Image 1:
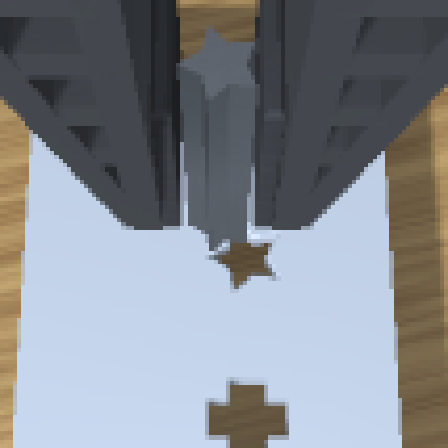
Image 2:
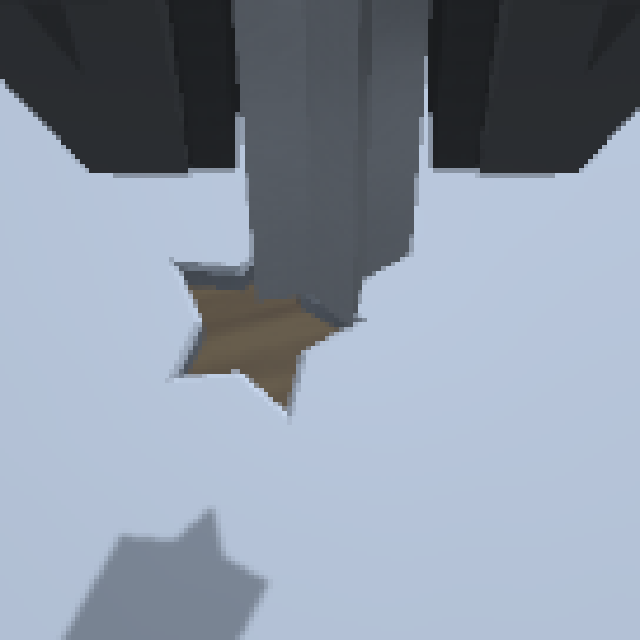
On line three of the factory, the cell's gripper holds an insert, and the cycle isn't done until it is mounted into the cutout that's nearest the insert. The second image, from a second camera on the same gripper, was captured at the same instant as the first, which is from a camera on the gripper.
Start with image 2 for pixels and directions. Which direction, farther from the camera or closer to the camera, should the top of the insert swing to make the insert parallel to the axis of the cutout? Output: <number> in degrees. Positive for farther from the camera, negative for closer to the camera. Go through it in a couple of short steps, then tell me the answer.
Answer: If it were straight, the insert would be seen about 19° from end-on
It's seen about 19° from end-on
Its top leans 19 - 19 = 0°
Answer: 0

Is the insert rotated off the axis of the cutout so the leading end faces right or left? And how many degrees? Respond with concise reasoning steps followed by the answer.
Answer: Leading end at (326, 253)
20 mm back along its center line: (324, 88)
If it were straight, that would be at (324, 88)
The difference has a component of 0.0 px left
At about 25.28 px/mm, that's 0.0 / 25.28 = 0.0 mm
Its top leans asin(0.0 / 20) = 0° that way
Answer: 0 deg

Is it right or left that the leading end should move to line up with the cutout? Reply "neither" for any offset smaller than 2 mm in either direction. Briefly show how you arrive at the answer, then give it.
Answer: Leading end at (326, 253), cutout at (256, 321)
Gap along the axis ≈ 10.8 mm
Pushed straight in, it lands at (326, 324)
Its miss has a component of 69.4 px right
Scale that way ≈ 20.1 px/mm
Offset = 69.4 / 20.1 = 3.5 mm
Answer: Left
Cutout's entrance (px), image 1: (246, 255)
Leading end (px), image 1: (220, 225)
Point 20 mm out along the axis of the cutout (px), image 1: (250, 197)
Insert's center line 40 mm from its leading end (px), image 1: (221, 63)
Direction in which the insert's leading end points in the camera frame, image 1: [0.00, 0.33, 0.94]
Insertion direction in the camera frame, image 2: [0.00, 0.33, 0.94]
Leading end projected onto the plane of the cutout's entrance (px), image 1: (220, 254)
